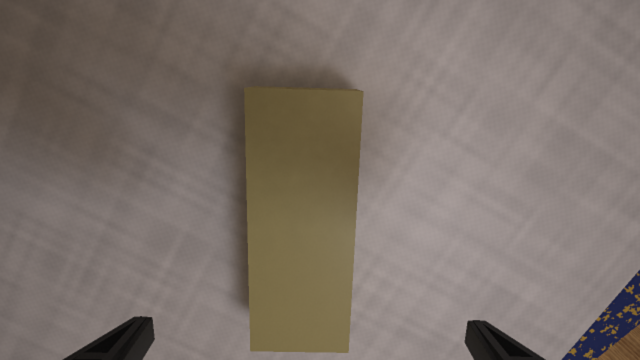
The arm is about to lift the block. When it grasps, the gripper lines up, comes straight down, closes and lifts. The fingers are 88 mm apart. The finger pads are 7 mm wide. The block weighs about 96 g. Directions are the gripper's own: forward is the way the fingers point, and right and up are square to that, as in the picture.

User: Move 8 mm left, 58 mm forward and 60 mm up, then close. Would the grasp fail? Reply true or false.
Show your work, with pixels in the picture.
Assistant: Open fingertips: [181, 96] and [408, 101]
Their height above the table: 10 mm
Way in: clear.
The fingers overlap it by 14 mm from their tips.
Width at the pads: 41 mm
Once gripped, the pads press on it head-on.
Weight: about 96 g
Center of mass: [302, 222], 50 mm horizontally from the middle of where it's gripped
The pads can hold that.
Answer: false

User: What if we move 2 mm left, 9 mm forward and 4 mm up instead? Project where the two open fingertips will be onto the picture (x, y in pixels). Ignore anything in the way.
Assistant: [157, 298] and [448, 301]

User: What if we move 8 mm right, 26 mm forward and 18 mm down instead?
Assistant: [211, 326] and [455, 328]
